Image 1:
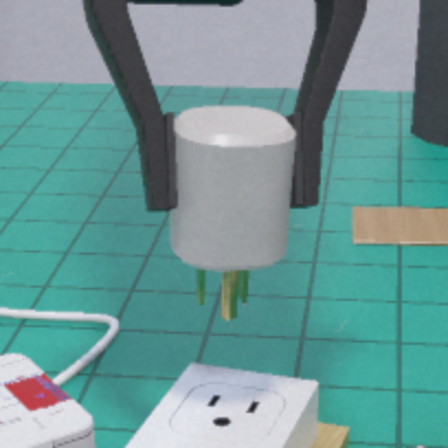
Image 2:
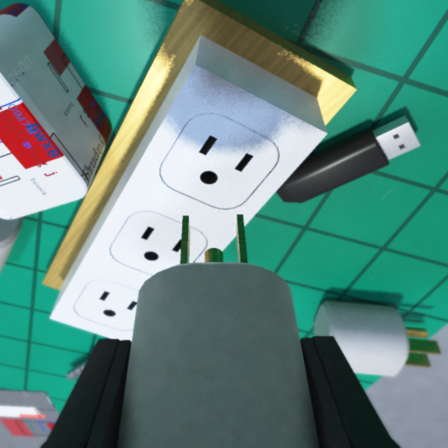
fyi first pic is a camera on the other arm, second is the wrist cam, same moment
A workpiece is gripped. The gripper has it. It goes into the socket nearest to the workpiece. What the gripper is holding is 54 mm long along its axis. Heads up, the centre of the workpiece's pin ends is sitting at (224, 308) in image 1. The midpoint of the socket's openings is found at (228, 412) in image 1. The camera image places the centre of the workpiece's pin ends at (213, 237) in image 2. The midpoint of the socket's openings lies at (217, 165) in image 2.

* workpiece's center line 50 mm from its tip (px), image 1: (233, 137)
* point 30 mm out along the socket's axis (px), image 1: (226, 322)
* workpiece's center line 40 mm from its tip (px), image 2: (216, 412)
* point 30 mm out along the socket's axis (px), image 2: (213, 238)
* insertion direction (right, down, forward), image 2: [0.06, -0.62, 0.78]
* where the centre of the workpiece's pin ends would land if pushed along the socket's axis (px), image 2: (218, 156)
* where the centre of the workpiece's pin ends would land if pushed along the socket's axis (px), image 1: (226, 406)
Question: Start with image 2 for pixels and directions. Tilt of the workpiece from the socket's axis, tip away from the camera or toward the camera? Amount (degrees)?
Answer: toward, 0.8°
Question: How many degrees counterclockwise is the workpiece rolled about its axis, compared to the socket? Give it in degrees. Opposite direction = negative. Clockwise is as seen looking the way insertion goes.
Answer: 29.8
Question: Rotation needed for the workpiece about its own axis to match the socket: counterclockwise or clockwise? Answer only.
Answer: clockwise
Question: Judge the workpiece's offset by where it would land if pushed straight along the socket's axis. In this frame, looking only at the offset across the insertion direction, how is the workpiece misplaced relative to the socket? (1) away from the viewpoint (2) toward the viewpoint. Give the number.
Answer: 2
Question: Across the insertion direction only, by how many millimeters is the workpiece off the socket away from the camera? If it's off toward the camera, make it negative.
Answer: -4 mm
